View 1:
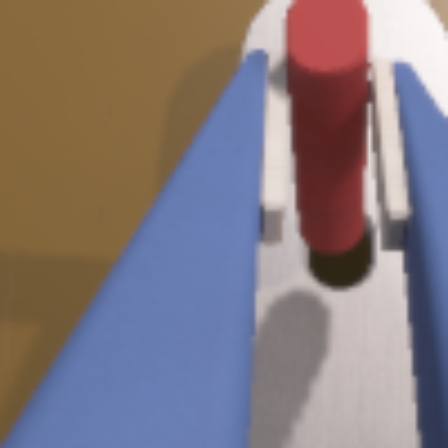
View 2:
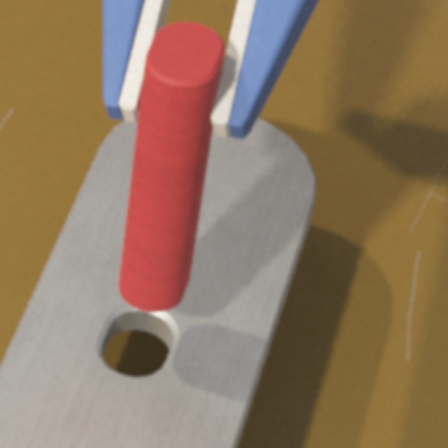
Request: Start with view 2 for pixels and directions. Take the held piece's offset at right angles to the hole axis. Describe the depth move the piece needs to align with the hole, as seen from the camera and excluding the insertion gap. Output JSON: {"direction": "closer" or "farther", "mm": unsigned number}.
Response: {"direction": "closer", "mm": 0.6}
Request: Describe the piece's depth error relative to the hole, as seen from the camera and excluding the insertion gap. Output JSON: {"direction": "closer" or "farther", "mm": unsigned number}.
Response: {"direction": "farther", "mm": 0.6}
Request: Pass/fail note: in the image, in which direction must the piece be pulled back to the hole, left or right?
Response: Left
